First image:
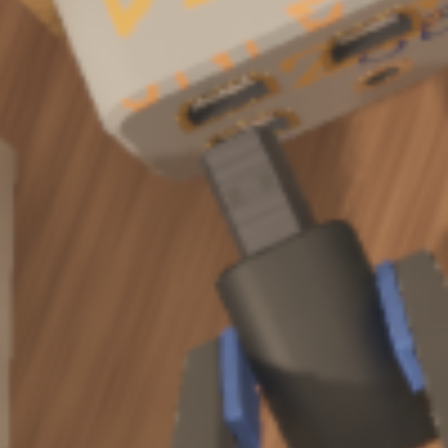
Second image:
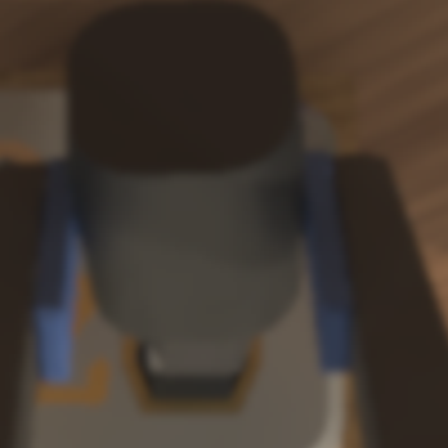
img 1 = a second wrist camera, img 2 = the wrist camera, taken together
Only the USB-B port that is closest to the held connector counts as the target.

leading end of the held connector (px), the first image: (235,144)
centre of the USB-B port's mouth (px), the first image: (225,100)
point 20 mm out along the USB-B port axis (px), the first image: (299,282)
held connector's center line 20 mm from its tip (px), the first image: (315,324)
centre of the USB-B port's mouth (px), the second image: (191,352)
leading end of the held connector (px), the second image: (201,330)
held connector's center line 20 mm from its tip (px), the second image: (190,205)
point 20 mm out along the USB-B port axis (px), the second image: (188,239)
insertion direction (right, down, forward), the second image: [-0.01, 0.47, 0.88]
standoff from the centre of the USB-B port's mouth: 4.5 mm
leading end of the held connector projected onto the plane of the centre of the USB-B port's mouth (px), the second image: (201,353)
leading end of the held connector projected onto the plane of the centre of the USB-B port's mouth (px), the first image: (218,103)
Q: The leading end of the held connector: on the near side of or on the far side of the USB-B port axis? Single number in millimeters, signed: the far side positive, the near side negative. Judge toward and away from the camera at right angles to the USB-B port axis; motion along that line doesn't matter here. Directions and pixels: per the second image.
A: -0.1
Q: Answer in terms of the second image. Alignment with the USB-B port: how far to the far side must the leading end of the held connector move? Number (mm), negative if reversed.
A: 0.1
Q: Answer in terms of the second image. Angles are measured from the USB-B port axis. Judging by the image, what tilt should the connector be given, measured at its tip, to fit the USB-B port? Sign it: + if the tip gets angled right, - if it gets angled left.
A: -2°
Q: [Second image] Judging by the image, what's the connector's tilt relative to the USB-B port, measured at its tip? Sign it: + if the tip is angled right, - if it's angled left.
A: 2°
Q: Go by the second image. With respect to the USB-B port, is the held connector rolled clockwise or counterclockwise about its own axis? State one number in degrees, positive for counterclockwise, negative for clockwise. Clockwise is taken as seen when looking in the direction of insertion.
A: 2
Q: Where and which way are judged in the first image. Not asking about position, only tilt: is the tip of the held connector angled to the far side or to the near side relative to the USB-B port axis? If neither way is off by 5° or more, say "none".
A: none
